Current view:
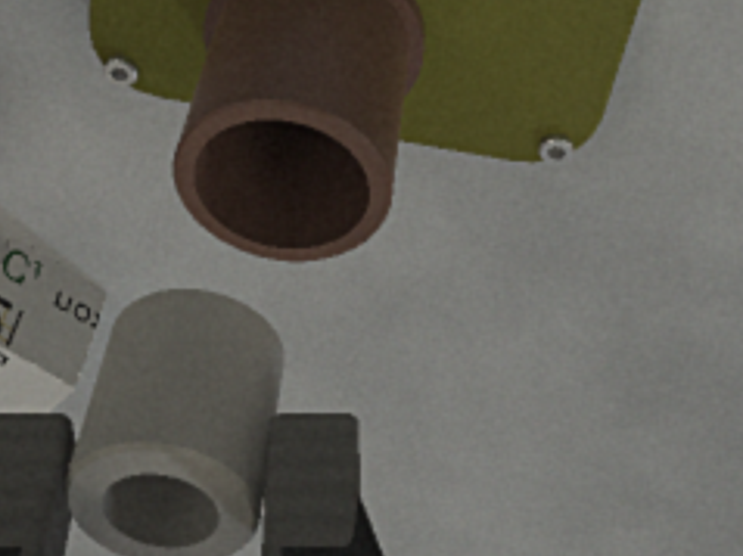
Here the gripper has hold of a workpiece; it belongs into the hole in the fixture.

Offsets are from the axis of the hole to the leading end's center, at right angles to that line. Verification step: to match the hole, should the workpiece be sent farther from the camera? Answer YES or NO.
YES
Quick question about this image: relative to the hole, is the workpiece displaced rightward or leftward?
It's displaced leftward.
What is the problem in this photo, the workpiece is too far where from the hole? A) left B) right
A
